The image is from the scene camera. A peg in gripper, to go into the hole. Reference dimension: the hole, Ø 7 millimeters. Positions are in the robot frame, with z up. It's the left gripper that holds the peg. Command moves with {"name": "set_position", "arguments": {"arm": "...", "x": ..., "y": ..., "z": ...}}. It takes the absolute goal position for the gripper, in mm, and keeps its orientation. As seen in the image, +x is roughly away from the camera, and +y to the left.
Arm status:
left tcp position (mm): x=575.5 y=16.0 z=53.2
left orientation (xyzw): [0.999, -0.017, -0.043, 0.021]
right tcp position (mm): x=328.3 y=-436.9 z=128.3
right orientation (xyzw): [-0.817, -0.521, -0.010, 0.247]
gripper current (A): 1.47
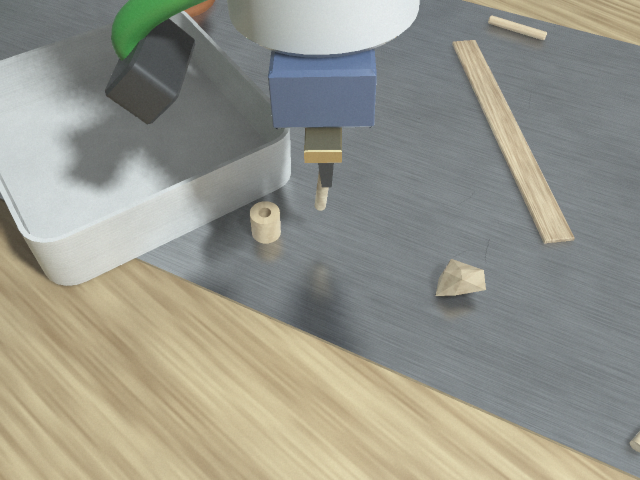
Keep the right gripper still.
{"name": "set_position", "arguments": {"arm": "right", "x": 328.3, "y": -436.9, "z": 128.3}}
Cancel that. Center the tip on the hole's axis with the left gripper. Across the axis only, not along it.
{"name": "set_position", "arguments": {"arm": "left", "x": 578.7, "y": 45.9, "z": 53.2}}
